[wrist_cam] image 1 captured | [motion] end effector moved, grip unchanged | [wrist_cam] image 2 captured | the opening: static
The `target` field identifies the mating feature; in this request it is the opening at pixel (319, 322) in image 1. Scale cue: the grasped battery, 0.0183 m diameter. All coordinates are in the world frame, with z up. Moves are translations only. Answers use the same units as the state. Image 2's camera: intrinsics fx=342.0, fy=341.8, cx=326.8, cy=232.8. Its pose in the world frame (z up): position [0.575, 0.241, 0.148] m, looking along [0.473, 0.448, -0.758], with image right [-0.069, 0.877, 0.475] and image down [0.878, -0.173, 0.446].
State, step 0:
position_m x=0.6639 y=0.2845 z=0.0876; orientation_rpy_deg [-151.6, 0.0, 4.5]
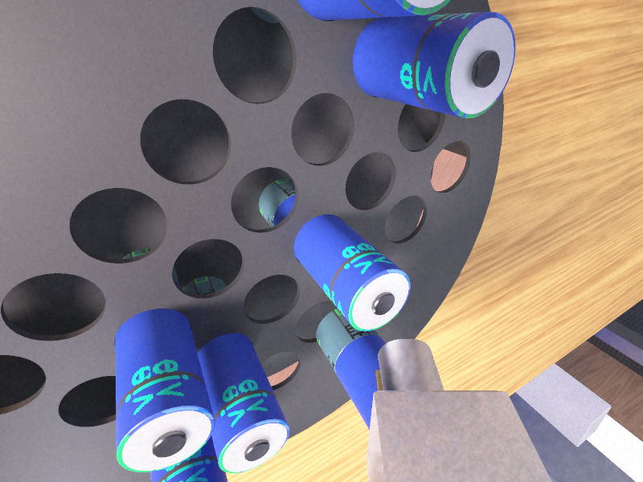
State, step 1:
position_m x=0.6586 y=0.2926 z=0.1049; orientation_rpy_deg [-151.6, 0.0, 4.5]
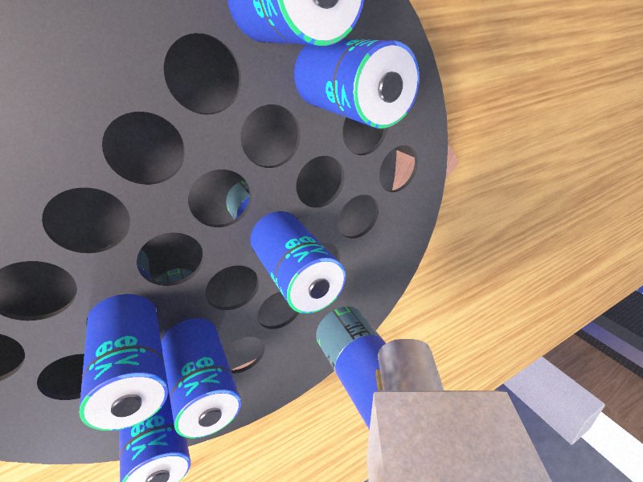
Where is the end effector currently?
x=0.6586 y=0.2926 z=0.1049
